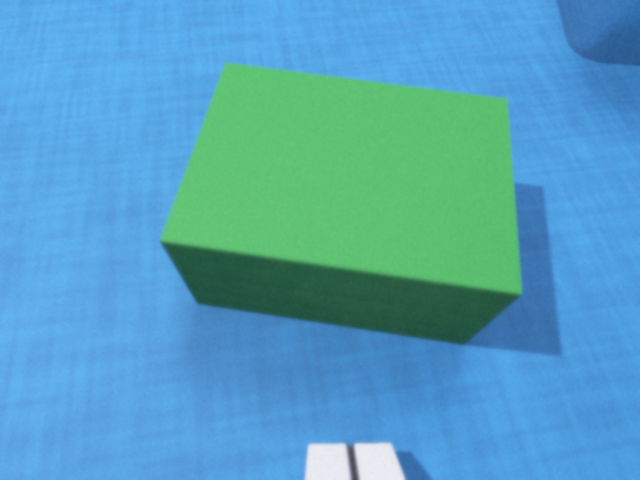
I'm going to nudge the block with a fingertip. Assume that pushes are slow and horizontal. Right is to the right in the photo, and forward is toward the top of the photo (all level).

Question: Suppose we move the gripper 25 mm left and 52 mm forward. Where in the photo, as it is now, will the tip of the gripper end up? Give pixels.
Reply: (253, 264)

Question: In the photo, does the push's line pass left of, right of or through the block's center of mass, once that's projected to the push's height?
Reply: Left of it

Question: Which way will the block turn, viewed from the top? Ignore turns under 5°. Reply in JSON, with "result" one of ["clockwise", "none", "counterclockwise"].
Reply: {"result": "clockwise"}

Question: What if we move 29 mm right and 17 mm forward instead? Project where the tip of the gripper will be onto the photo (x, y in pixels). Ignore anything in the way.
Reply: (464, 392)

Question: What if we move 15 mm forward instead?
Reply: (347, 402)
